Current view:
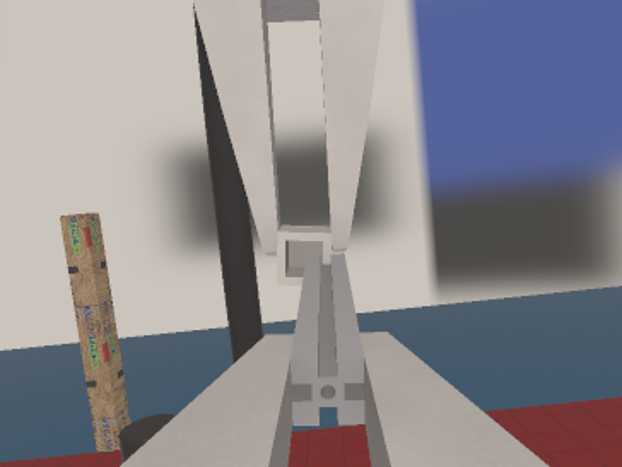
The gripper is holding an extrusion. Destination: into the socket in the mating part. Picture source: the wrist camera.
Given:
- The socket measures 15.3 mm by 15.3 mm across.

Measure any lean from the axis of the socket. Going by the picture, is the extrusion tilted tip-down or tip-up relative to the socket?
tip-up
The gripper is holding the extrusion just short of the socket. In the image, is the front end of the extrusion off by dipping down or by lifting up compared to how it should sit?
up
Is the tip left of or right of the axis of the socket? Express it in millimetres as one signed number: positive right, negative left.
9.0
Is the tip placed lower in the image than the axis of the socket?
yes
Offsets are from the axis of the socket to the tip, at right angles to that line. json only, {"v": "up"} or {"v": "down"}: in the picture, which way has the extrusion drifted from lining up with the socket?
{"v": "down"}
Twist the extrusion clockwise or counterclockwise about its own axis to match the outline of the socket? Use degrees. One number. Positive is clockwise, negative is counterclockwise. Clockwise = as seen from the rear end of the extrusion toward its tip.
2
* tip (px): (326,272)
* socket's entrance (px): (304,259)
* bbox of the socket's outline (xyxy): [285, 240, 323, 277]
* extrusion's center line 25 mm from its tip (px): (326,289)
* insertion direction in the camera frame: [-0.02, -0.17, 0.99]
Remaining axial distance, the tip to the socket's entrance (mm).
Can't tell exactly from nearly end-on: about 0 to 15 mm. A side view would help.
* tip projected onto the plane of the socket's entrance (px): (326,269)
